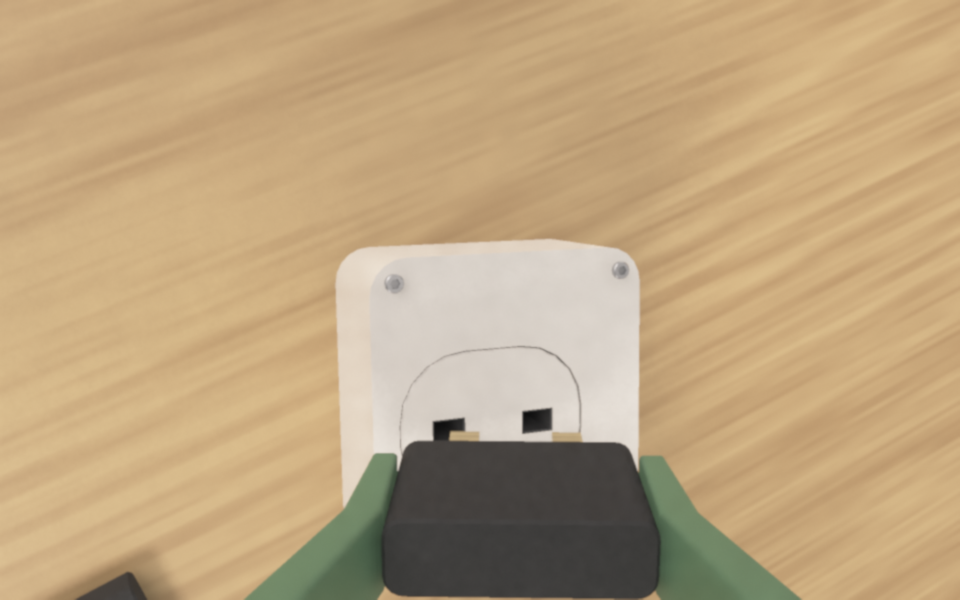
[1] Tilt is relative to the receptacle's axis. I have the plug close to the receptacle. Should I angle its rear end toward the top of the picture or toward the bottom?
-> Top

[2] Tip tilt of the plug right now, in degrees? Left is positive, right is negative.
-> -23°

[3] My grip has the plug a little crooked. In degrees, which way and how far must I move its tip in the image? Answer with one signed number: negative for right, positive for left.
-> 23°

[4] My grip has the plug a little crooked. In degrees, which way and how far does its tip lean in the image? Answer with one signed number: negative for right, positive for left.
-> -23°
